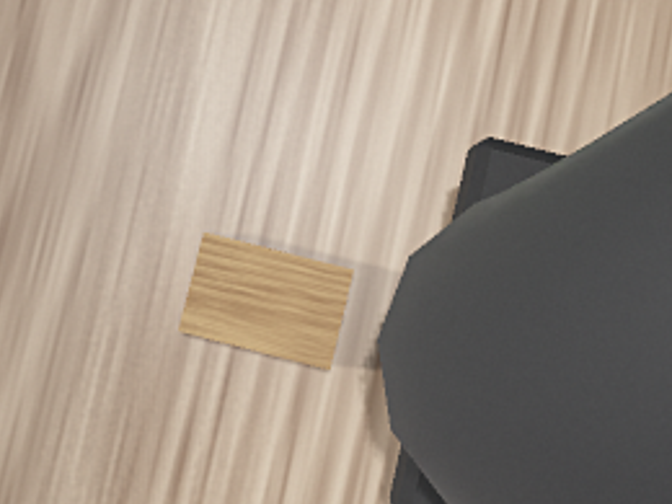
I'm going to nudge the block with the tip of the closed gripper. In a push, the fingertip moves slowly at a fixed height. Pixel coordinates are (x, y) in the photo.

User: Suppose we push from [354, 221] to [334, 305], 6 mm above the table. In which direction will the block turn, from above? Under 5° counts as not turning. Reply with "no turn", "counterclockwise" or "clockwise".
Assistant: clockwise
